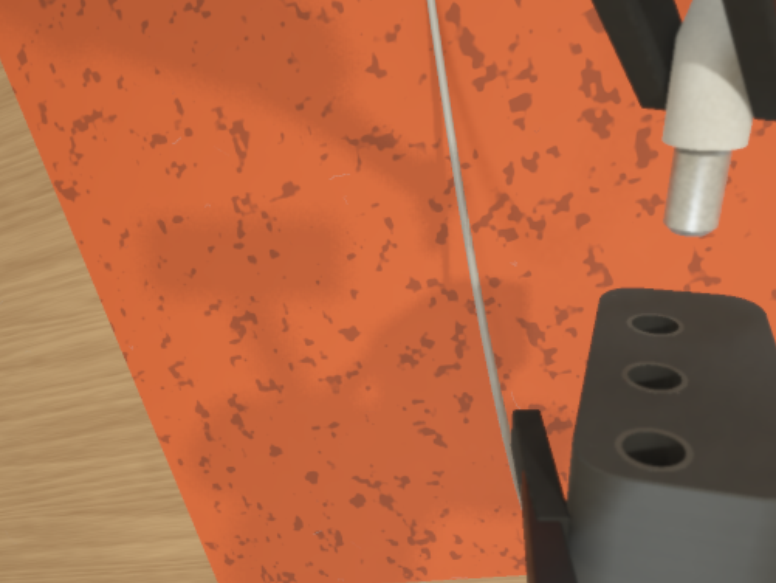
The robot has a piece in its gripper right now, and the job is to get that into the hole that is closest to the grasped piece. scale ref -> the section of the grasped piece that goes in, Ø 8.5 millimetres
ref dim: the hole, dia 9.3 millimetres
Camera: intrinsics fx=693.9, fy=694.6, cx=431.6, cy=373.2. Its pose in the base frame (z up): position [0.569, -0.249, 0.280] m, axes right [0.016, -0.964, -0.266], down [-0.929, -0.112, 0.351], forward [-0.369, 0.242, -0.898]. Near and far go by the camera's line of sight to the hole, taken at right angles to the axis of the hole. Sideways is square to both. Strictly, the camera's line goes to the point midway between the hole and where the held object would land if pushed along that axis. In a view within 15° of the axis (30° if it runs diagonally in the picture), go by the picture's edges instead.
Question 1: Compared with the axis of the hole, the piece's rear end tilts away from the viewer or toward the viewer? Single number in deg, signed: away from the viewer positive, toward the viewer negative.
-1

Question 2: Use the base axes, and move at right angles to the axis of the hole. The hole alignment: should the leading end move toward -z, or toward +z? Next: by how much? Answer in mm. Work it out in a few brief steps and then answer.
Move to the right ≈ -1.8 mm, along [-0.01, -1.00, 0.08]
Move away from the viewer ≈ -3.8 mm, along [0.13, -0.08, -0.99]
z: -1.8 × 0.08 + -3.8 × -0.99 = 3.6 mm
Answer: +z, 3.6 mm

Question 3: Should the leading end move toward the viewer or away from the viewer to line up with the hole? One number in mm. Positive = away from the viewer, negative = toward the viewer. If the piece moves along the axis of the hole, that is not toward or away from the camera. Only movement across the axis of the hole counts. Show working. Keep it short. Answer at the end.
Leading end at (688, 230), hole at (654, 377)
Gap along the axis ≈ 25.5 mm
Pushed straight in, it lands at (666, 368)
Its miss has a component of 9.9 px away from the viewer
Scale that way ≈ 2.6 px/mm
Offset = 9.9 / 2.6 = 3.8 mm
Answer: -3.8

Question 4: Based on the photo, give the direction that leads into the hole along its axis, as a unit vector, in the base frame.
[-0.99, 0.00, -0.13]

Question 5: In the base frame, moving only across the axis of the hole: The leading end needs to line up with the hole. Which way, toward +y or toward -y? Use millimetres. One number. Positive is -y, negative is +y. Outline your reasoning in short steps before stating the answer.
Move to the right ≈ -1.8 mm, along [-0.01, -1.00, 0.08]
Move away from the viewer ≈ -3.8 mm, along [0.13, -0.08, -0.99]
y: -1.8 × -1.0 + -3.8 × -0.08 = 2.1 mm
Answer: -2.1

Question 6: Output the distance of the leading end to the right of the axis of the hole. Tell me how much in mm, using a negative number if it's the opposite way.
+1.8

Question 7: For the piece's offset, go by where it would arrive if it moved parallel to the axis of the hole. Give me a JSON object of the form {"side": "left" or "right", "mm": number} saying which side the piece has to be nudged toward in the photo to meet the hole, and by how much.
{"side": "left", "mm": 1.8}

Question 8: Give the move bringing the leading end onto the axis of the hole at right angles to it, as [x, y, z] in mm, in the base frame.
[-0.5, 2.1, 3.6]

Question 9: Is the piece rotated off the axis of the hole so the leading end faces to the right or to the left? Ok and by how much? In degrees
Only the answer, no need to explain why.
0°
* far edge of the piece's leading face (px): (689, 225)
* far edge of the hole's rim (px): (656, 365)
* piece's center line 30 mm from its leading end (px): (724, 24)
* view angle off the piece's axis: 72°
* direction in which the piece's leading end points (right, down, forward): [0.02, 0.87, 0.50]
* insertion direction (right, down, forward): [0.02, 0.88, 0.48]
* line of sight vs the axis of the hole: 62°
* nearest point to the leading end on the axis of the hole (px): (676, 236)
